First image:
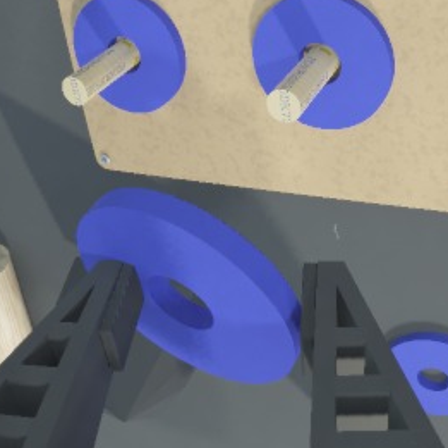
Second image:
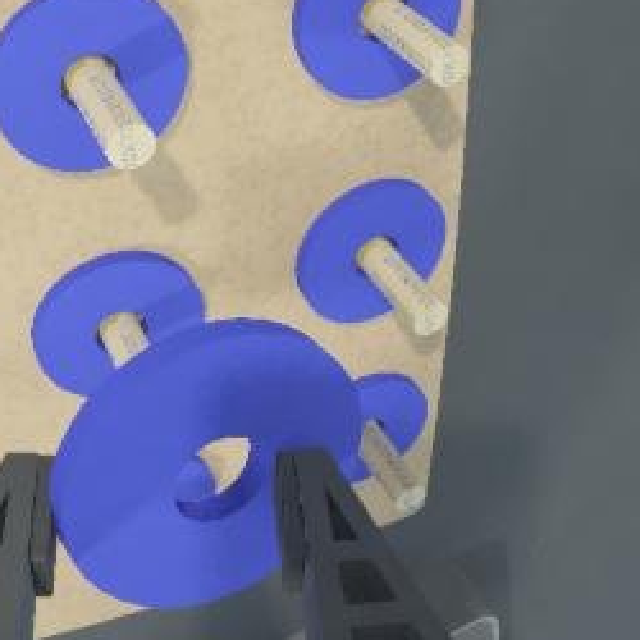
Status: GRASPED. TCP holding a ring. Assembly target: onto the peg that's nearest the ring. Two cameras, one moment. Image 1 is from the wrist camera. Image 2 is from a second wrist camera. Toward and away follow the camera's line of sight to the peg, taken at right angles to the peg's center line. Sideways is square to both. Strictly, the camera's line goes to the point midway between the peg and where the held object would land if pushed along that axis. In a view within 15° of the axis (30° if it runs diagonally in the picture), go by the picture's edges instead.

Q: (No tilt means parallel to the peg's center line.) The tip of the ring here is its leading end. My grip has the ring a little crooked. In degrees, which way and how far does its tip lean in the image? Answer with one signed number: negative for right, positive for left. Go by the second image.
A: 9.4°

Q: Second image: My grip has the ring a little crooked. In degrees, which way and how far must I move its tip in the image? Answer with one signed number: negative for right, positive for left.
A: -9.4°

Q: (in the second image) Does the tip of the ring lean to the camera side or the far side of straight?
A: It leans to the far side, by 7.2°.

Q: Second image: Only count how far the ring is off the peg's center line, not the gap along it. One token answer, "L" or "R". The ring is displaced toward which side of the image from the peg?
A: L

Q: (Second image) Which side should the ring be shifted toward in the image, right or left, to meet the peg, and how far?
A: Right, 15 mm

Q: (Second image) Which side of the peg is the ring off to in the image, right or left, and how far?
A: Left, 15 mm
